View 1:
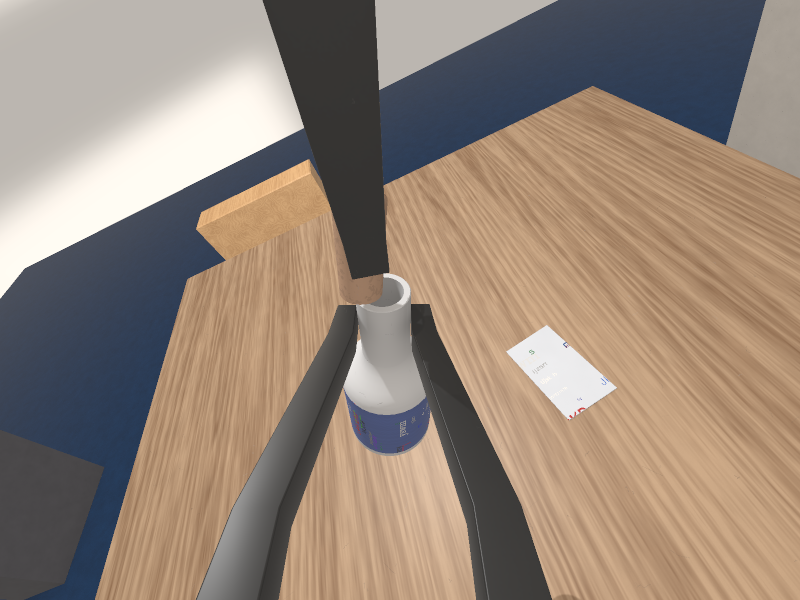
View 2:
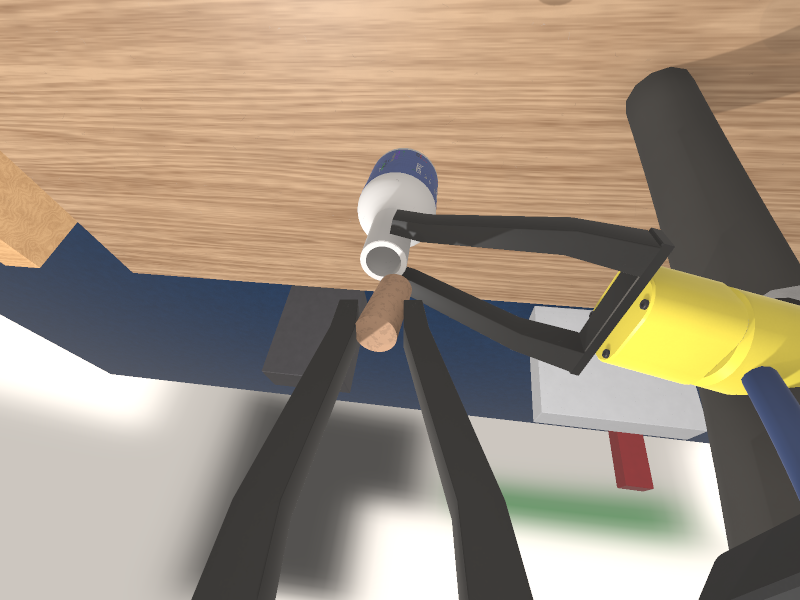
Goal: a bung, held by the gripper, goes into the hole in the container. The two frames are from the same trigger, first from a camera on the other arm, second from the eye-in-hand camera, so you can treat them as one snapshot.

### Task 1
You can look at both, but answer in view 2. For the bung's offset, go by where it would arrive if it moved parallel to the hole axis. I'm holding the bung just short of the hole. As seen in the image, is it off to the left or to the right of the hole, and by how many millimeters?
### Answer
To the right, 9.0 mm
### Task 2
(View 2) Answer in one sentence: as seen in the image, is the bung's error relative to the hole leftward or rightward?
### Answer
Its error is rightward.
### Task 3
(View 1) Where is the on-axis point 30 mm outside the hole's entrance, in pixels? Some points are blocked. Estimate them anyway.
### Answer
(379, 233)
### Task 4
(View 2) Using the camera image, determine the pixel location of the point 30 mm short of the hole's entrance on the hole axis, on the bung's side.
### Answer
(374, 297)
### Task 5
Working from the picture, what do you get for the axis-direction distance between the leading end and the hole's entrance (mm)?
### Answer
9.1 mm
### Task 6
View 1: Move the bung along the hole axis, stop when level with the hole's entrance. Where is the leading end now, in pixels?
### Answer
(363, 307)
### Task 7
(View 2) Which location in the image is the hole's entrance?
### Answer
(383, 262)
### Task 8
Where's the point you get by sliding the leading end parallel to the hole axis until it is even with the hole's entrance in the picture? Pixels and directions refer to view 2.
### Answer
(397, 278)
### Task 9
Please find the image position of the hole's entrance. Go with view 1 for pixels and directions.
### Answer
(382, 291)
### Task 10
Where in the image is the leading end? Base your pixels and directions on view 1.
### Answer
(361, 291)
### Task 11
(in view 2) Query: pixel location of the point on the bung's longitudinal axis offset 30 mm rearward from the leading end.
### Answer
(380, 322)
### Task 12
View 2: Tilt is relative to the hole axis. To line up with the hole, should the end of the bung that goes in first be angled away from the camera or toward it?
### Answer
toward
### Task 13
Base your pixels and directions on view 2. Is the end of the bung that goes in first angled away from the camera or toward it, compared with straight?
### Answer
away
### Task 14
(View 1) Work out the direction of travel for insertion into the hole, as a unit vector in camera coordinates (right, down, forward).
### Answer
[0.01, 0.70, 0.72]
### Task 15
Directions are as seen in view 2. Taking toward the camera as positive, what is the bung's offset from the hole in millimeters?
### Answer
-7.9 mm
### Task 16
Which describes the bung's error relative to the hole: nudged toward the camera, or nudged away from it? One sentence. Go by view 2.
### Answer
It's nudged away from the camera.
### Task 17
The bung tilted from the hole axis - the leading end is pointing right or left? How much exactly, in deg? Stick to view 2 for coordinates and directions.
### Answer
Right, 7 degrees
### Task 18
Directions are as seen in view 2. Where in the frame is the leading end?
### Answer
(395, 288)
